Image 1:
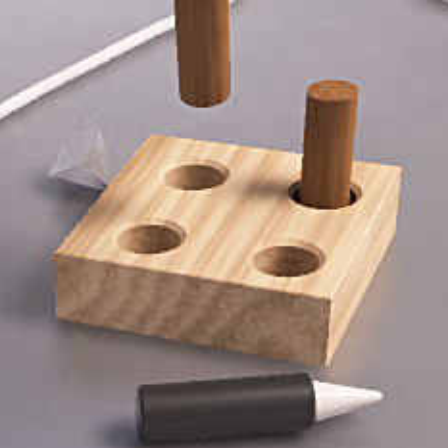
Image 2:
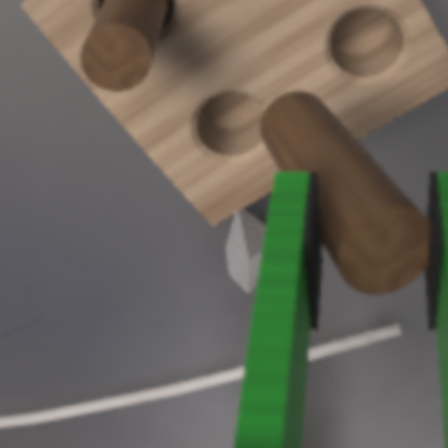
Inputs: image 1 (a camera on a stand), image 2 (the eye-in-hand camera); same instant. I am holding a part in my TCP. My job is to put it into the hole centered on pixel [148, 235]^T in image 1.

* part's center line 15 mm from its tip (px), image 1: (203, 47)
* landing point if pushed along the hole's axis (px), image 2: (282, 53)
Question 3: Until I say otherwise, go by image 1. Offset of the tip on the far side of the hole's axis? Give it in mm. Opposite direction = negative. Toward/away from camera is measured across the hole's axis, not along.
14.7
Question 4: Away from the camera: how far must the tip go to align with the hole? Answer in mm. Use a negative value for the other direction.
-14.7
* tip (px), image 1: (205, 92)
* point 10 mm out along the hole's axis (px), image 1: (148, 205)
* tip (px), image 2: (295, 125)
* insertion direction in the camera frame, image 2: [-0.18, -0.59, 0.79]
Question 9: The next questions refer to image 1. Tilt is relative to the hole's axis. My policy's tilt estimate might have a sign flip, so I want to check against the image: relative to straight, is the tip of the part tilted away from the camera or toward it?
The tip is tilted away from the camera.
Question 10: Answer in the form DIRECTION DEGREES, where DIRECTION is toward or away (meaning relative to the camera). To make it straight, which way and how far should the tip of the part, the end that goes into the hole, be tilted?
toward 11
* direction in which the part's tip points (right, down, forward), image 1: [0.17, 0.66, 0.73]
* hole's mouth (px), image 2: (367, 45)
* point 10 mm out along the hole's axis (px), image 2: (374, 60)
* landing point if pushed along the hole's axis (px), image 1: (202, 211)
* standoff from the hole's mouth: 38.2 mm
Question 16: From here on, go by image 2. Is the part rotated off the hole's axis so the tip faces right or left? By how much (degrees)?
11 degrees left
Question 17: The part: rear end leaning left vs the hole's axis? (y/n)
no
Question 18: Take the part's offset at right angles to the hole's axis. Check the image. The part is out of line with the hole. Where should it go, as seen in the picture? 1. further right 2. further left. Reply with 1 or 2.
1
